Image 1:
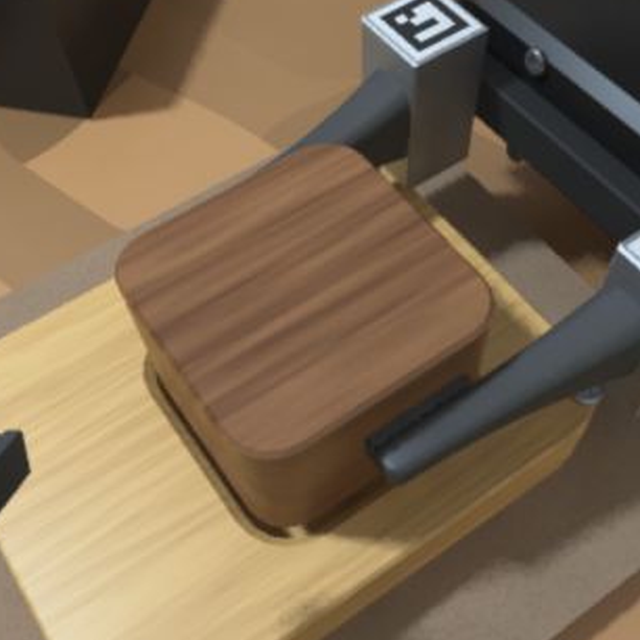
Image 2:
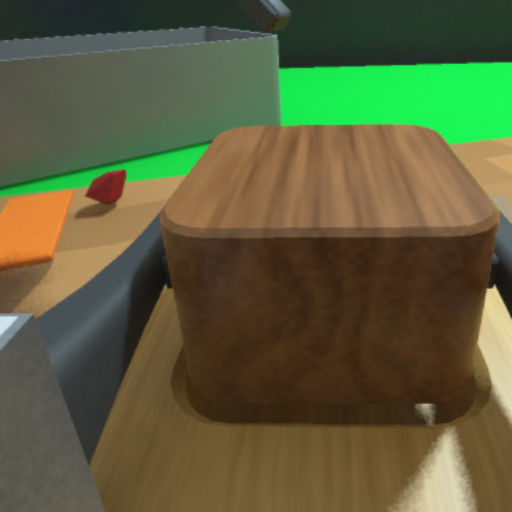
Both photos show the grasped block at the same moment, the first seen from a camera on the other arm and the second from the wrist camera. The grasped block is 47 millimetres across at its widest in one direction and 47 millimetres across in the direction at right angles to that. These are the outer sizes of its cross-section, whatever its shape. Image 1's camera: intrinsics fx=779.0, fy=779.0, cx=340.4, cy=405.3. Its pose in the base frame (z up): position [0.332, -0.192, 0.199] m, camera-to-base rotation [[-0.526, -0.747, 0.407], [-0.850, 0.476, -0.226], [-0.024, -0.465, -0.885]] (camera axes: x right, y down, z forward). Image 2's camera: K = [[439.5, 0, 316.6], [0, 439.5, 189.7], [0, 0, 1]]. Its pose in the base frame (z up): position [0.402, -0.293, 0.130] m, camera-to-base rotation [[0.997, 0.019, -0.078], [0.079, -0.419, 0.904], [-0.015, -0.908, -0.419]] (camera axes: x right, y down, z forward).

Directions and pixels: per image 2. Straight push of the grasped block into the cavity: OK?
Yes. It's lined up and straight, so guide it straight in.

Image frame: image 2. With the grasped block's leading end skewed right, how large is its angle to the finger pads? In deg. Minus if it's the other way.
0
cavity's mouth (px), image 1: [312, 379]
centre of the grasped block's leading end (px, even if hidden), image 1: [312, 379]
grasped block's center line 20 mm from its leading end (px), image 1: [305, 319]
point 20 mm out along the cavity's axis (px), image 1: [305, 319]
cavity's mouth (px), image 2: [329, 307]
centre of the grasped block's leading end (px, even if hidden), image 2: [328, 305]
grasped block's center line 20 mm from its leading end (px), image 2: [328, 217]
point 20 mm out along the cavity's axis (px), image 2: [328, 219]
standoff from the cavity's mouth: 0.3 mm
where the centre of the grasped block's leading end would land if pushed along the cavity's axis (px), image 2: [328, 306]
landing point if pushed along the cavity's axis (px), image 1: [312, 379]

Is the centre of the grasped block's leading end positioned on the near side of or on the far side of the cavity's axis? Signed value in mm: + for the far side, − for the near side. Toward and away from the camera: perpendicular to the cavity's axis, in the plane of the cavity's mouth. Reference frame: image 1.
-0.1

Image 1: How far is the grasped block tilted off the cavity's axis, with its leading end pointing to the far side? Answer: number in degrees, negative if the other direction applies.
0
